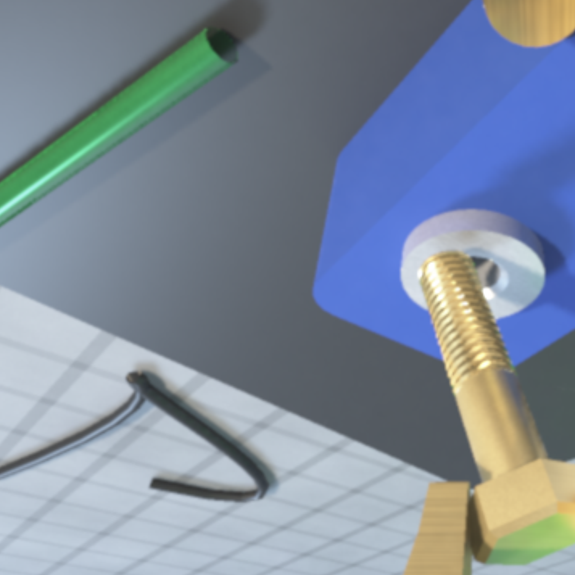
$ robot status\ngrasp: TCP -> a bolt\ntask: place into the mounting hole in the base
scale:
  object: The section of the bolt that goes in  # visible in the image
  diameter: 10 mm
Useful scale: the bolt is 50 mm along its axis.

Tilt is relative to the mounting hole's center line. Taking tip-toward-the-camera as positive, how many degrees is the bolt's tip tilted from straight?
-4 degrees

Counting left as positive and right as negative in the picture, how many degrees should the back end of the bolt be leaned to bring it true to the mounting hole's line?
16°

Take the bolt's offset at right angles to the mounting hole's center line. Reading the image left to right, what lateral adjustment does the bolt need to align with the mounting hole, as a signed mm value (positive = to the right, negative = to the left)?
+5 mm

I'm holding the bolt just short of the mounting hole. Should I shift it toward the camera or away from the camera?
I should shift it away from the camera.

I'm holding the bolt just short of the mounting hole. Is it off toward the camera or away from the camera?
It's off toward the camera.

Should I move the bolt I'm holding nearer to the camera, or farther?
I should move it farther.
